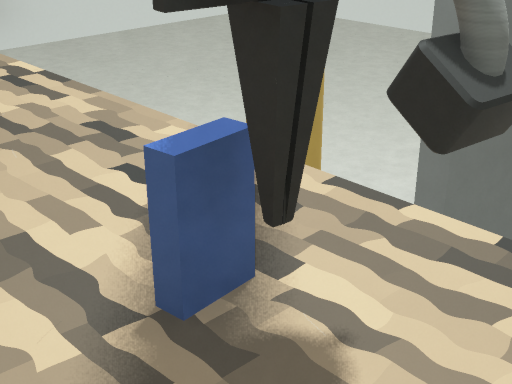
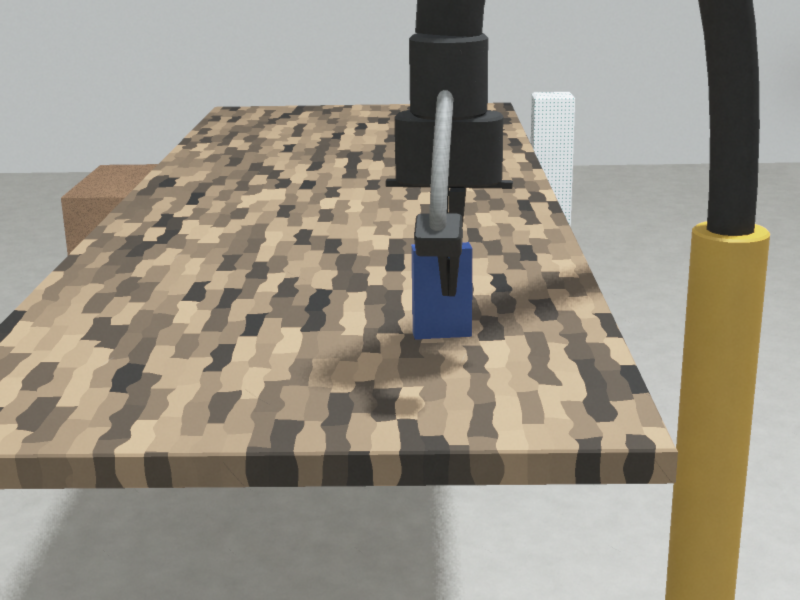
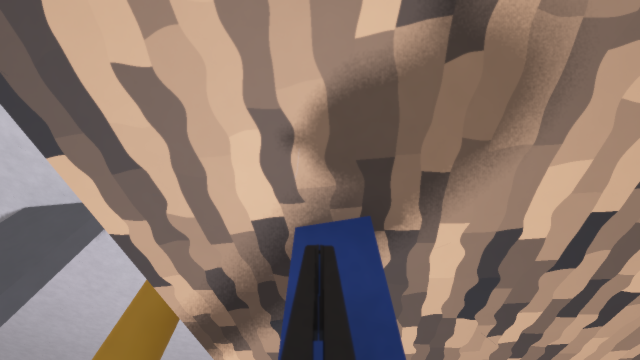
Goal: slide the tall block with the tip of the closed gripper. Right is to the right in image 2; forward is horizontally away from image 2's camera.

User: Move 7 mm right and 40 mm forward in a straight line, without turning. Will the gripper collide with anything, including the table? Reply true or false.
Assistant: true
